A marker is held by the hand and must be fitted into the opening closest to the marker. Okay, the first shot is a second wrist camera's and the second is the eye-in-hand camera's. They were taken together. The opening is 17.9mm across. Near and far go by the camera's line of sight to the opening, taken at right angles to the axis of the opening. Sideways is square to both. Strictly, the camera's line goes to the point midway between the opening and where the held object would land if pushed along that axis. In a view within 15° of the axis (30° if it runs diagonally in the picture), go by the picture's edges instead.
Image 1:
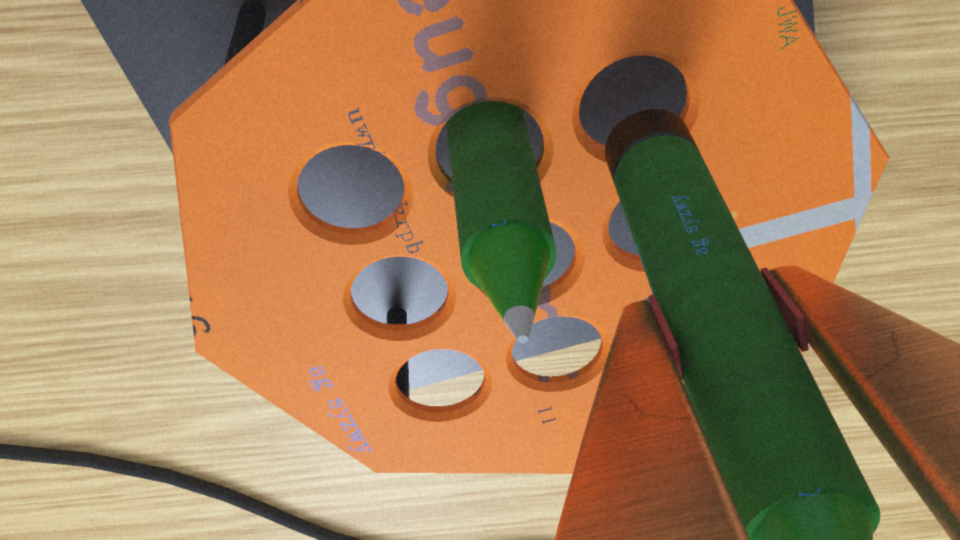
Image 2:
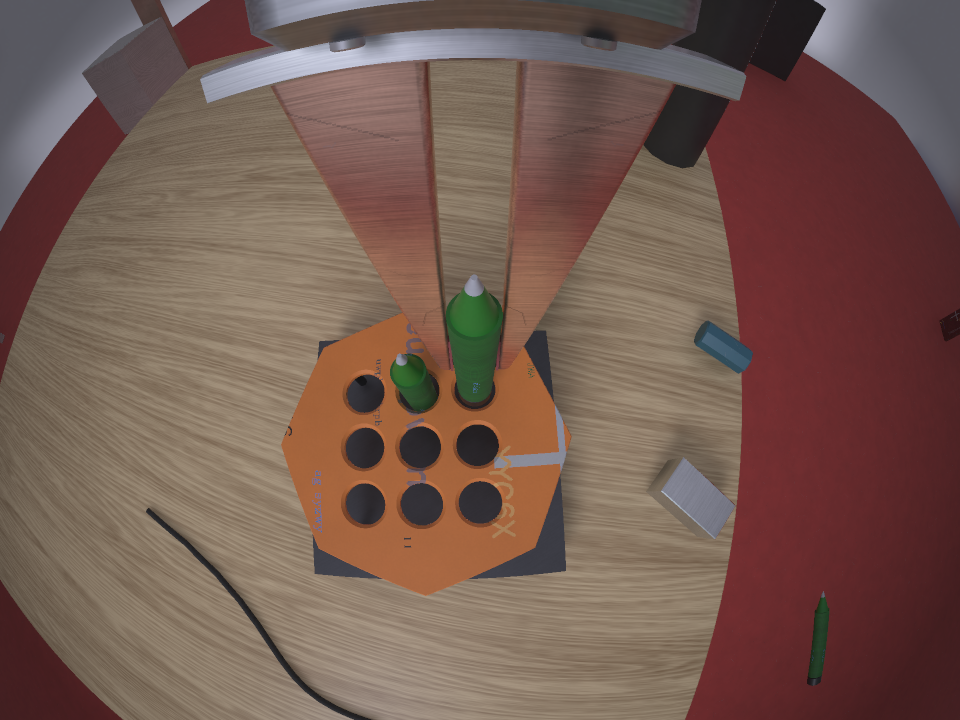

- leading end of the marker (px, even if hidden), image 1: (646, 143)
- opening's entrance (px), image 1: (636, 110)
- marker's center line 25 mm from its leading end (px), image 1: (686, 240)
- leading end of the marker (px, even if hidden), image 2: (474, 391)
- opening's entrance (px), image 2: (474, 387)
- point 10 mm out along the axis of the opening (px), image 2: (474, 381)
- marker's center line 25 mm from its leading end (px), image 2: (474, 373)
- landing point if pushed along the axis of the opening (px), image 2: (474, 394)
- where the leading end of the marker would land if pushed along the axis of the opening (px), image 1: (638, 125)

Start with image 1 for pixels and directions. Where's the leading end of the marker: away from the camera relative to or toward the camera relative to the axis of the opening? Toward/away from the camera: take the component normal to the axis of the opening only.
away

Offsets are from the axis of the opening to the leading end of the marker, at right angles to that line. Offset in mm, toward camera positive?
-2.7 mm
